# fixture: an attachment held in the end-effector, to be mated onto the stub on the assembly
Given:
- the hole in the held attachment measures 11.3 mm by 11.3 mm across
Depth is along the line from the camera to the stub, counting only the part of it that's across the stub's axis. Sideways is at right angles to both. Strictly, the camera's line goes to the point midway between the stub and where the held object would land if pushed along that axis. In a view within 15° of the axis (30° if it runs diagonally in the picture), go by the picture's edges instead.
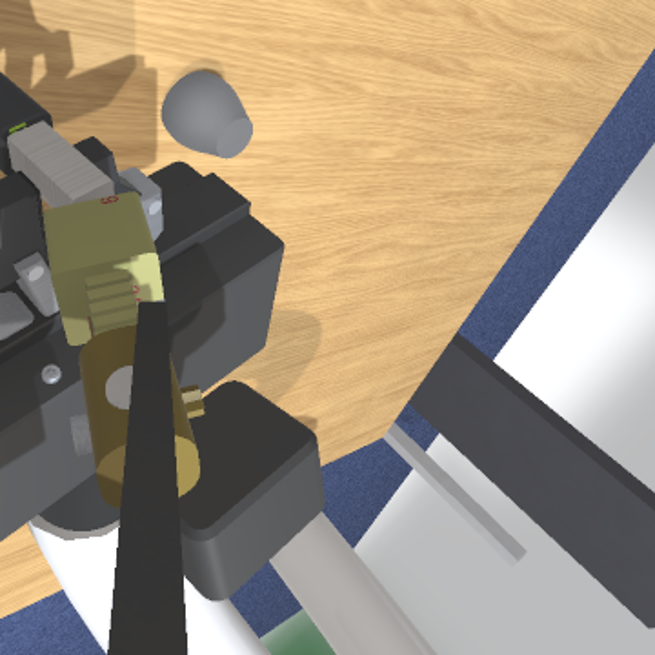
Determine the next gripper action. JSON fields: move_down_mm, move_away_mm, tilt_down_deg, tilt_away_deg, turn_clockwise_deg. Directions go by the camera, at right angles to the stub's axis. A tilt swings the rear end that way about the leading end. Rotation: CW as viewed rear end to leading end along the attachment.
{"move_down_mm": -4.1, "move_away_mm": 1.9, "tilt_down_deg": -21, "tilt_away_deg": 18, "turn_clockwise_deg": 3}

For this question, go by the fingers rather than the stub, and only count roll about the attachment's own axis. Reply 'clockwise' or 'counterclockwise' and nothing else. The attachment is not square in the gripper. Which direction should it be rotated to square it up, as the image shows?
clockwise
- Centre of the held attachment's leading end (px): [97, 235]
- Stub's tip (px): [95, 207]
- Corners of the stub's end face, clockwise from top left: [73, 200], [113, 179], [115, 214], [77, 234]
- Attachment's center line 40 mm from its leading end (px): [130, 385]
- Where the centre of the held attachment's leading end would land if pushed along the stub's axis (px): [78, 217]
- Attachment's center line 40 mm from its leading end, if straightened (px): [224, 358]
